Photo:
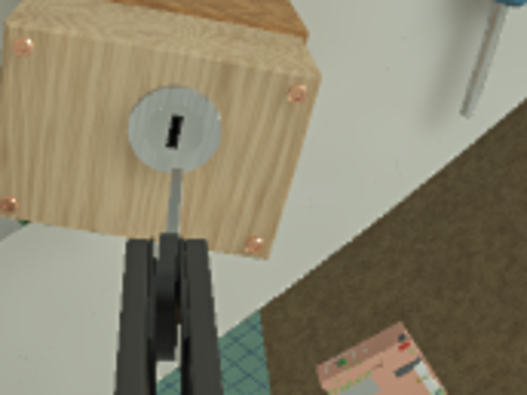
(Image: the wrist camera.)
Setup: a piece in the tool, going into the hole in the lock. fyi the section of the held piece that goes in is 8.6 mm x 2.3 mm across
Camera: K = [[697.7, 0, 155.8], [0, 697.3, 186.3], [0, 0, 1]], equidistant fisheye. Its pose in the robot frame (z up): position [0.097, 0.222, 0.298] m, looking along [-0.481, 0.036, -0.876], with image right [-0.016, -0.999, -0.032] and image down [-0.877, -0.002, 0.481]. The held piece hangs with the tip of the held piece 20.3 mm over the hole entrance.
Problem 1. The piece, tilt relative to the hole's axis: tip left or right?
right
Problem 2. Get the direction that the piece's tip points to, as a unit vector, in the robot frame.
[0.03, -0.04, -1.00]
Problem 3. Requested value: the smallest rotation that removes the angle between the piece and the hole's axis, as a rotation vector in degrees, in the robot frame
[2, 2, 0]
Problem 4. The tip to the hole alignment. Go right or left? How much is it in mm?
left, 1.0 mm
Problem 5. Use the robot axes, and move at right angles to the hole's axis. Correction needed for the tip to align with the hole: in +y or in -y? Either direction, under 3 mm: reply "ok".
ok
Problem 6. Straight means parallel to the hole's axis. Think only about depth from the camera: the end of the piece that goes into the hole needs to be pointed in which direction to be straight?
Away from the camera
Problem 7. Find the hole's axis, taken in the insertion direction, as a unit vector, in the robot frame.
[0.00, 0.00, -1.00]
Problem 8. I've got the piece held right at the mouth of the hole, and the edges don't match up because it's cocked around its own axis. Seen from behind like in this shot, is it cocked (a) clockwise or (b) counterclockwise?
b
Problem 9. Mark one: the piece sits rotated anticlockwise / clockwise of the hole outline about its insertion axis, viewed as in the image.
anticlockwise
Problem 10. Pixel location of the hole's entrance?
(174, 131)
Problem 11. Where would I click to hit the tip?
(178, 178)
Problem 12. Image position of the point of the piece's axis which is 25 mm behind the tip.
(172, 241)
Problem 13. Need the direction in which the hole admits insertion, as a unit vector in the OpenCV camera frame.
[0.03, -0.48, 0.88]
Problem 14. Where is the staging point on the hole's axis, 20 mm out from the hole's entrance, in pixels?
(173, 168)
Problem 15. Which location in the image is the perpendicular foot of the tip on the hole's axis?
(173, 168)
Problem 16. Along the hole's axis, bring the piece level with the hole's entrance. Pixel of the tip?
(178, 140)
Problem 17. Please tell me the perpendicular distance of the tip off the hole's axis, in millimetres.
2.5 mm
